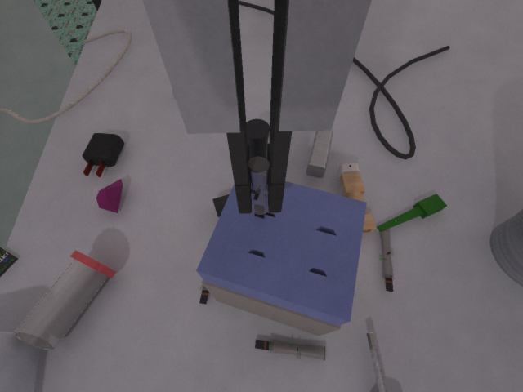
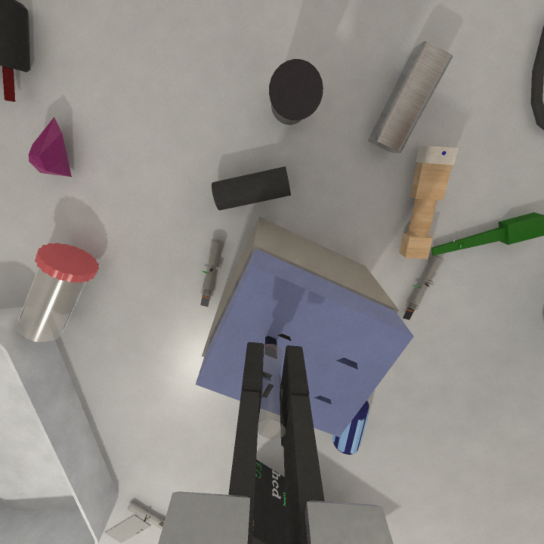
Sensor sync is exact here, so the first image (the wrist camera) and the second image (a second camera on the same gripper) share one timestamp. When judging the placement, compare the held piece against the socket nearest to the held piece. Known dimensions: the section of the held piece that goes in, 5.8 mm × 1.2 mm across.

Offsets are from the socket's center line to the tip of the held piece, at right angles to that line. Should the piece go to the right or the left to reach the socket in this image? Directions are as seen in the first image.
The right

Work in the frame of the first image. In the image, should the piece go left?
No

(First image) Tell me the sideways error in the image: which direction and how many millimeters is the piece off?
Left, 6.0 mm

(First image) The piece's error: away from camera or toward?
Toward the camera.

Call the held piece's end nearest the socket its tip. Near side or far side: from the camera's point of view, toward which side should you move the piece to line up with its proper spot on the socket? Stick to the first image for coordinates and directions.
Far side
